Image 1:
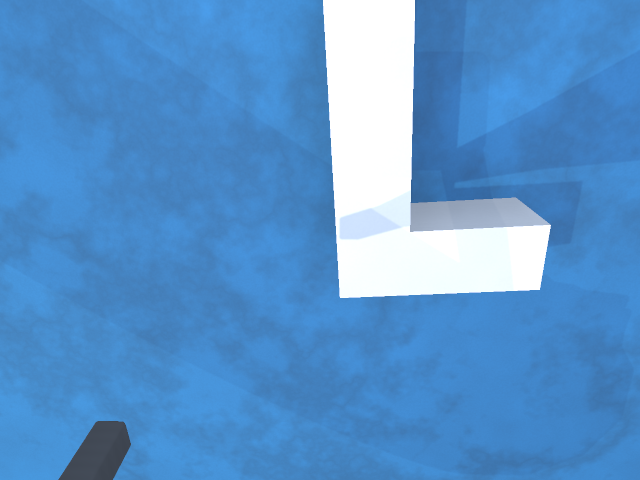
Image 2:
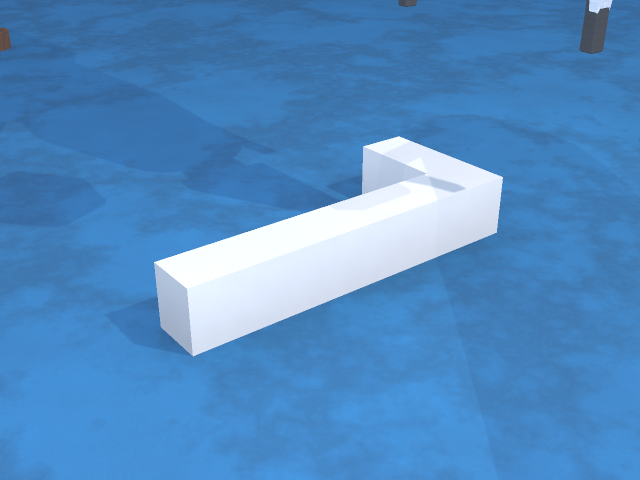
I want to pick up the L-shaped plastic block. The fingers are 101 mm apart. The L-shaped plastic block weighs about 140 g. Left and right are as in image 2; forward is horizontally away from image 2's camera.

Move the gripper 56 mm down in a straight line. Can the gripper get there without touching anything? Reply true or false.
true
